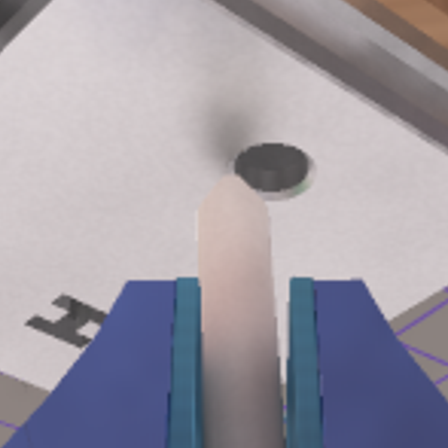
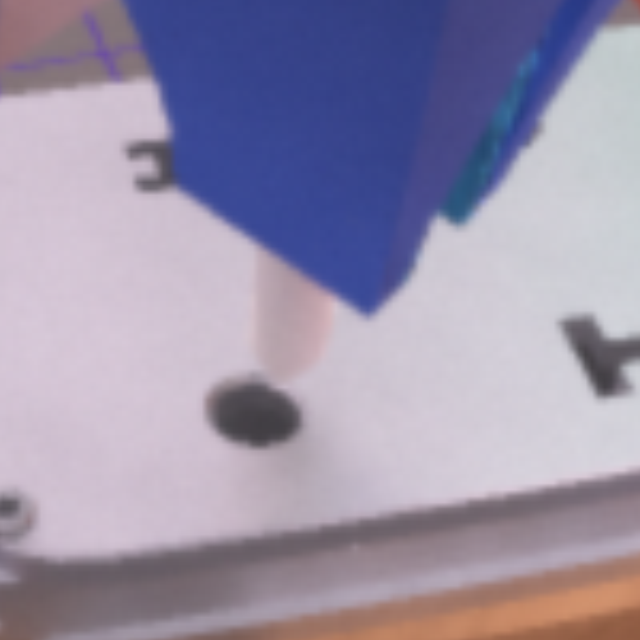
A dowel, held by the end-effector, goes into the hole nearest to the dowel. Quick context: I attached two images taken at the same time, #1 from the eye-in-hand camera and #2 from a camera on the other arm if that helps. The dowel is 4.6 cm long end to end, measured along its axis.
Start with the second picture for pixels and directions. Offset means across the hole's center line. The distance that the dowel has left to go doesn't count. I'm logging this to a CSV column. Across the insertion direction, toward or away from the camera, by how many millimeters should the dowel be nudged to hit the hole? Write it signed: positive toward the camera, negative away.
3.6
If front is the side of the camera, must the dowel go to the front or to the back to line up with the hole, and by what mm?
To the front, 3.6 mm.
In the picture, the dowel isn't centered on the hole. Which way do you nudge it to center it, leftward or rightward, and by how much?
Leftward, 2.1 mm
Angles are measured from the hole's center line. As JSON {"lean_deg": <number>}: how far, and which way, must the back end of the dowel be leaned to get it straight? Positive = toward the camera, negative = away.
{"lean_deg": -5}
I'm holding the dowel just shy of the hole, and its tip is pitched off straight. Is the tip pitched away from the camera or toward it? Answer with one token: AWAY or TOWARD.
AWAY
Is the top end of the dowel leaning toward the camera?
Yes
